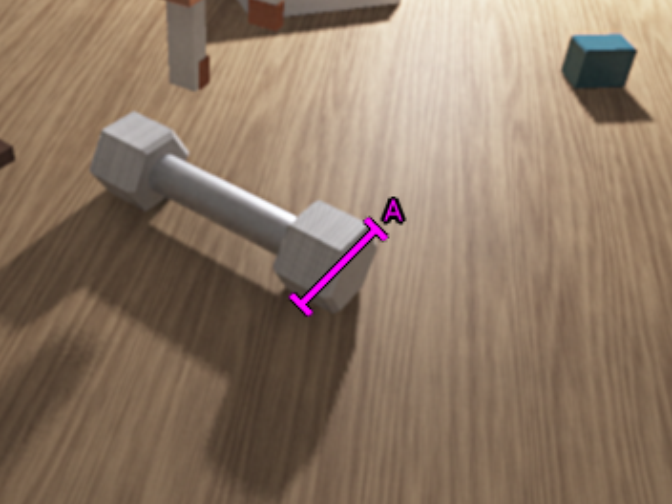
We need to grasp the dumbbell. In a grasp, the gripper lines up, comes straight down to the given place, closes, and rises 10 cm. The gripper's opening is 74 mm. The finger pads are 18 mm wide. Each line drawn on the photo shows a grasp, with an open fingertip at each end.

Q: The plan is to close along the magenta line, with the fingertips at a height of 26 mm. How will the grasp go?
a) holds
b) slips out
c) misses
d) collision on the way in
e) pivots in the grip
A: b
